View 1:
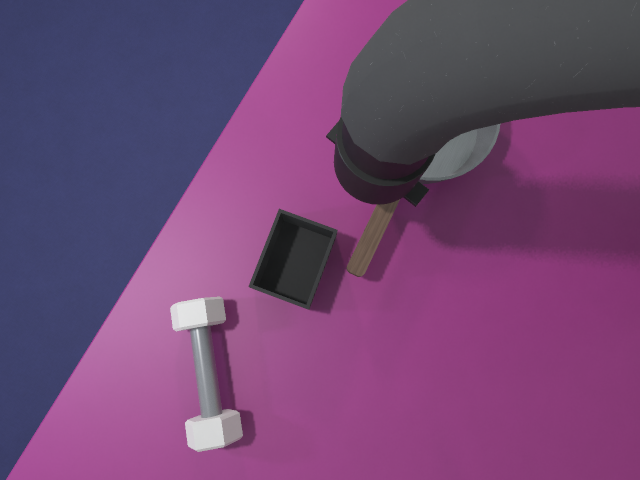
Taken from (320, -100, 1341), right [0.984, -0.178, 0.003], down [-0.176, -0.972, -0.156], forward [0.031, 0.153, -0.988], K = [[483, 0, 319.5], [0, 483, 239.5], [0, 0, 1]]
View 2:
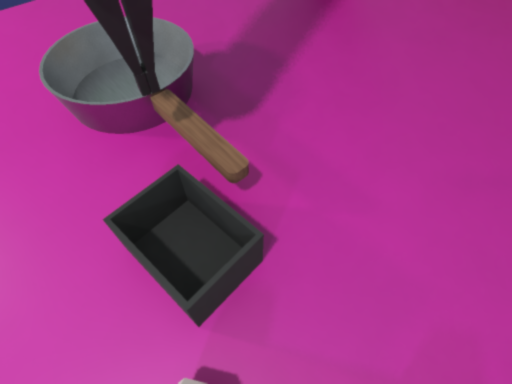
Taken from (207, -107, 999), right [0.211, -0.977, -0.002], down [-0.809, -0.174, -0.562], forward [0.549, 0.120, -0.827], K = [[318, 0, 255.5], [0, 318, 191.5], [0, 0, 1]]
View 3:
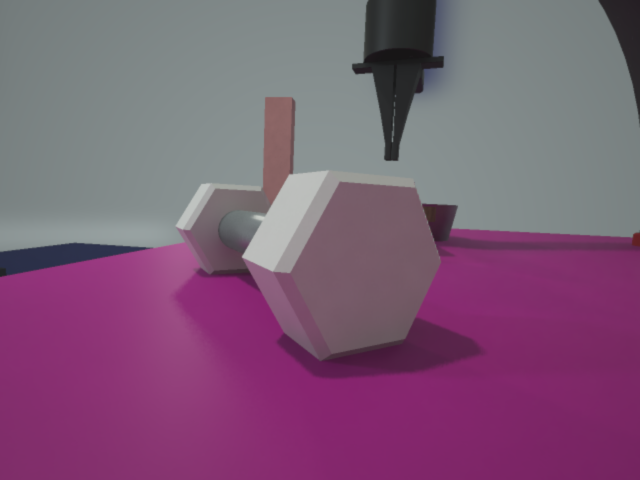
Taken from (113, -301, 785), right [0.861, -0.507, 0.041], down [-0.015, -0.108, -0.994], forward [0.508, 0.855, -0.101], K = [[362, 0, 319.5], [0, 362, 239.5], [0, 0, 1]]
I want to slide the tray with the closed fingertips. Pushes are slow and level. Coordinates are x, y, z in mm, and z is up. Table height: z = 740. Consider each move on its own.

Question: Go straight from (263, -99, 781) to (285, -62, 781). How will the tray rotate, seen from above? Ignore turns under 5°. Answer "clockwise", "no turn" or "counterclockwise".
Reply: no turn

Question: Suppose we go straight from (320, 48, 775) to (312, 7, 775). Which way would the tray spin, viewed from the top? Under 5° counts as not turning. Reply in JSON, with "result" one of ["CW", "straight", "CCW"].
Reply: {"result": "straight"}
